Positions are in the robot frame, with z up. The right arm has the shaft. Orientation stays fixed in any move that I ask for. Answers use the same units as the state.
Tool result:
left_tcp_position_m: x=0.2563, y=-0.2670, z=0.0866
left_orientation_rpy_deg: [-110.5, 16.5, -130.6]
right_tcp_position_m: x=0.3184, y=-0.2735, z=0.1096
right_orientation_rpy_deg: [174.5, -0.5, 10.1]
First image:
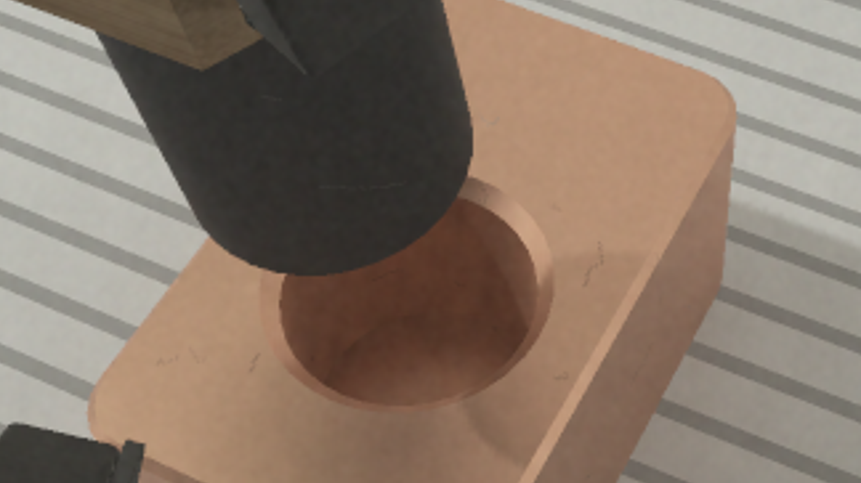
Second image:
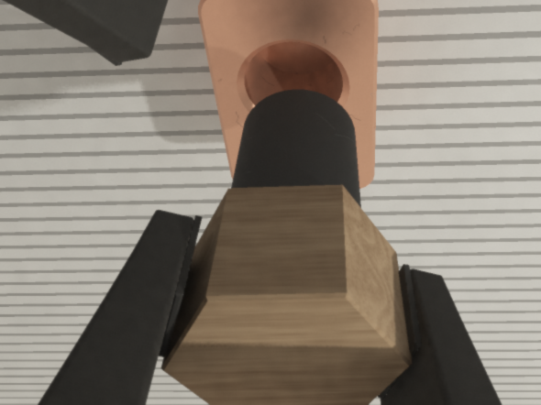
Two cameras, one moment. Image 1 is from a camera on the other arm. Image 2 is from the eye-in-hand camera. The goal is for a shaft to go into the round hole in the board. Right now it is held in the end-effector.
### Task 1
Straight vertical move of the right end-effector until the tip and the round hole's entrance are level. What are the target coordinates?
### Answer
x=0.3184, y=-0.2735, z=0.0826

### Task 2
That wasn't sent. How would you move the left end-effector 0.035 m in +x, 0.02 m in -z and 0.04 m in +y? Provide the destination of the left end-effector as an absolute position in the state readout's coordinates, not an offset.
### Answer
x=0.2913, y=-0.2270, z=0.0666

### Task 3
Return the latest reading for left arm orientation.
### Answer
[-110.5, 16.5, -130.6]
